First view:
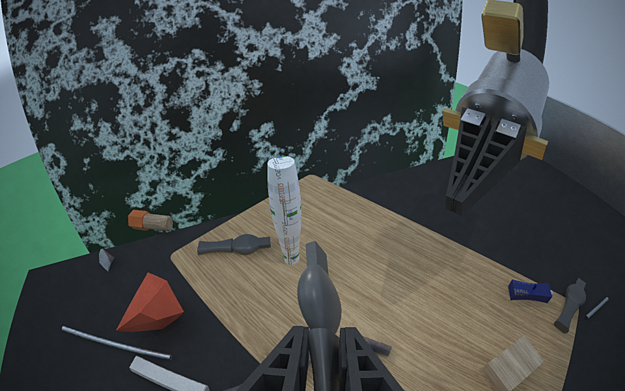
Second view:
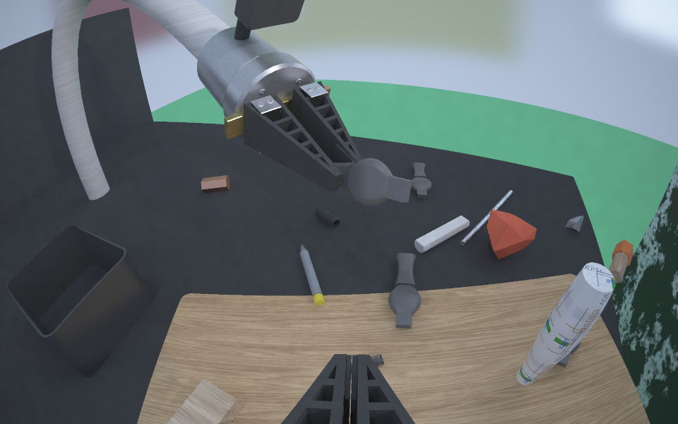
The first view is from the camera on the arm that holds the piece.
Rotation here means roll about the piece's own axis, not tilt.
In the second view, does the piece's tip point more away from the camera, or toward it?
toward

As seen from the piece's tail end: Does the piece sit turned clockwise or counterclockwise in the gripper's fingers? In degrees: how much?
counterclockwise, 25°

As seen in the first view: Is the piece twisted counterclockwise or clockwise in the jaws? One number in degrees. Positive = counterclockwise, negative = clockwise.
25

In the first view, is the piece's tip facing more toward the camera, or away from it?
away
